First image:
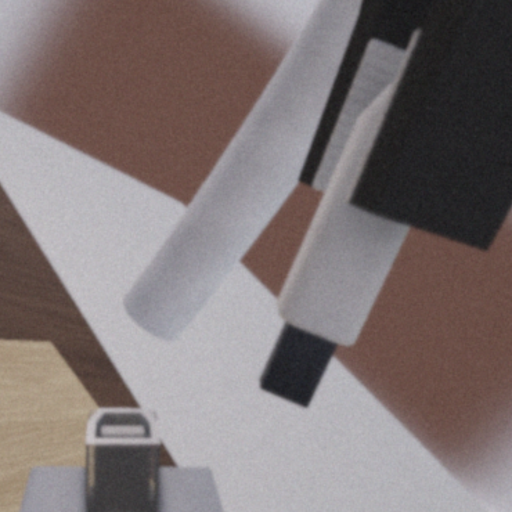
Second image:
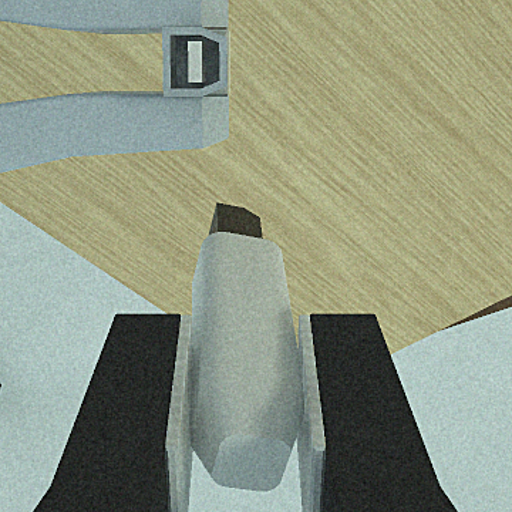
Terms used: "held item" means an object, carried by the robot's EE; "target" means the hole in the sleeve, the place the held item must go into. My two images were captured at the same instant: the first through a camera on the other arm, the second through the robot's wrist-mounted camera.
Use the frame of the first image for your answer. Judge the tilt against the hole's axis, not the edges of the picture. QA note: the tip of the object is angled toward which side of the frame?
Left

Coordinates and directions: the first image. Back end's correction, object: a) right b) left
b

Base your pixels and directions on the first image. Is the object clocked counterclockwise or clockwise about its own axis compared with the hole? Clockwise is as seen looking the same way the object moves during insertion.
clockwise

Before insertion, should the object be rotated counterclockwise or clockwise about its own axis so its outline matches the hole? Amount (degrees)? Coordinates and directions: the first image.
13 degrees counterclockwise

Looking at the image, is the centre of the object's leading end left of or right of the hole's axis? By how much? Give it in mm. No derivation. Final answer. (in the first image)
24.5 mm right

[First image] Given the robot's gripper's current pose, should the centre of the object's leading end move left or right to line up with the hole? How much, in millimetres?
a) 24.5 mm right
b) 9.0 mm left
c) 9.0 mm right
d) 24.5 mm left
d

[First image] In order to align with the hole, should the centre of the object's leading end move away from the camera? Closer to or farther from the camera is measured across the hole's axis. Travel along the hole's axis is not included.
no

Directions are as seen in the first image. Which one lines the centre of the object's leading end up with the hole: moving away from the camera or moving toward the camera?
toward

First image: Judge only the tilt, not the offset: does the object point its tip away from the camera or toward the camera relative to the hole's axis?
toward

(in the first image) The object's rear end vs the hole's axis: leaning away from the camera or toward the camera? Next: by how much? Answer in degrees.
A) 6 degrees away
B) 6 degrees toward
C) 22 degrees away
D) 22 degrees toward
A
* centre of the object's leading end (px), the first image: [281, 391]
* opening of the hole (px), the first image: [122, 425]
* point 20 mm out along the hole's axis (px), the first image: [125, 301]
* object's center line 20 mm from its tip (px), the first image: [332, 279]
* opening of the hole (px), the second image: [194, 62]
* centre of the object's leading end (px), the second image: [233, 227]
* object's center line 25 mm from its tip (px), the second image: [240, 321]
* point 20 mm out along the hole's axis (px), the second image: [185, 61]
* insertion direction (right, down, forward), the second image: [0.00, -0.19, 0.98]
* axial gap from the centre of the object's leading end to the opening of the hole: 2.7 mm
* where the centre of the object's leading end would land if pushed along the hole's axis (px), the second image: [233, 224]
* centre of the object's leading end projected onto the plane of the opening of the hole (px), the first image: [280, 406]

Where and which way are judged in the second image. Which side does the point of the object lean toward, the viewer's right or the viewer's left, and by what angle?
The viewer's left, 3°

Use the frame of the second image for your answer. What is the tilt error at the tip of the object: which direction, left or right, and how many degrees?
Left, 3°
